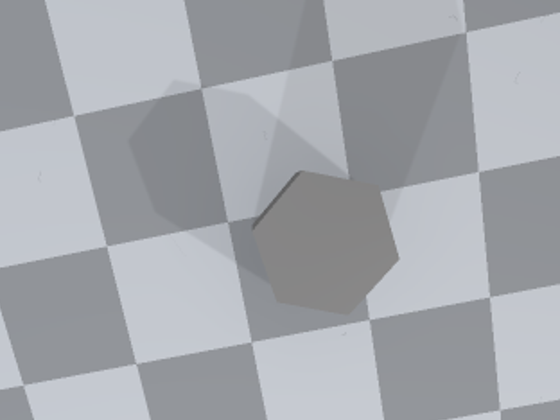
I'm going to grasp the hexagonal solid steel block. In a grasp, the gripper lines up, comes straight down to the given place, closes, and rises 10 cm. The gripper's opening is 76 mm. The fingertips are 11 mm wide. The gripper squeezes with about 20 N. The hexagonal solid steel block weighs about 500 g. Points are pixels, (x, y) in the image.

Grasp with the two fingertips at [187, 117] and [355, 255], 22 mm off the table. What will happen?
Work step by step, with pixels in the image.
Way in: a finger hits the hexagonal solid steel block at [372, 249].
Answer: A finger hits the hexagonal solid steel block on the way in.
